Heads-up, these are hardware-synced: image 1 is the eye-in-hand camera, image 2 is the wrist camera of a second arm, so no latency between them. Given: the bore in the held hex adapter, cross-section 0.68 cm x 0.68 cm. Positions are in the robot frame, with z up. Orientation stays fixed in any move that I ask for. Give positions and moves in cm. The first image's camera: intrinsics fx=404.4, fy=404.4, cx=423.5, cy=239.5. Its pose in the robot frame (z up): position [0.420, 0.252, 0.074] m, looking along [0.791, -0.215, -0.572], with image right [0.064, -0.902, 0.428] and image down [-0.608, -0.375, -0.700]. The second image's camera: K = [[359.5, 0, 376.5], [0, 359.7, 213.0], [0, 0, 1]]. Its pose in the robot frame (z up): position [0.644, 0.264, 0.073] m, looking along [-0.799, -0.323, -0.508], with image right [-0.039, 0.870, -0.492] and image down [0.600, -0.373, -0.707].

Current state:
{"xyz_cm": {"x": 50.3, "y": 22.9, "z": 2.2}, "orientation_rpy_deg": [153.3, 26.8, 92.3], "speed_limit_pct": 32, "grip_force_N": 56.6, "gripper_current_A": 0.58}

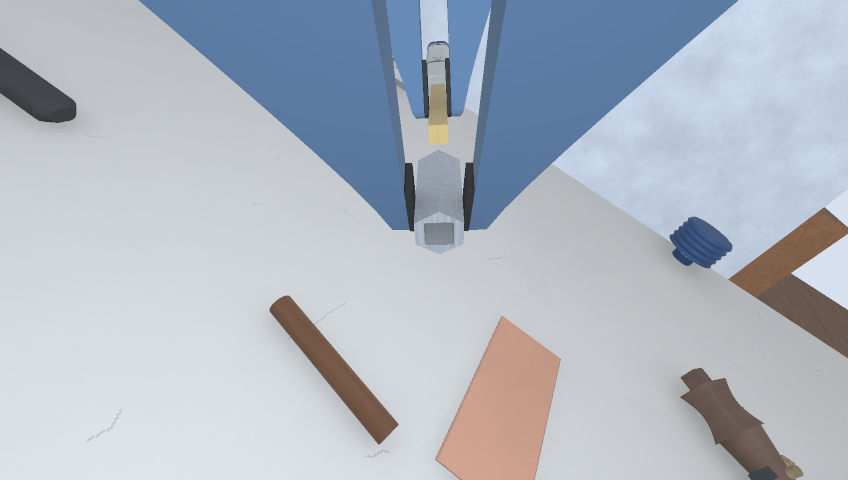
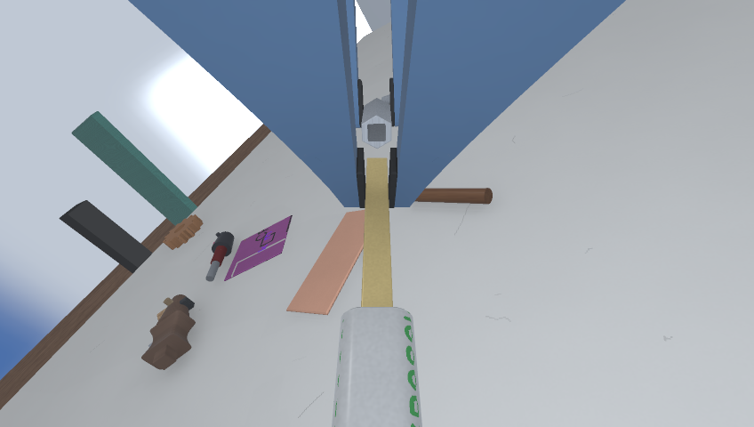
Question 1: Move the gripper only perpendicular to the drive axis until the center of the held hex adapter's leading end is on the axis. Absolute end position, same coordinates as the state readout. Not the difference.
{"x": 50.3, "y": 23.0, "z": 2.3}
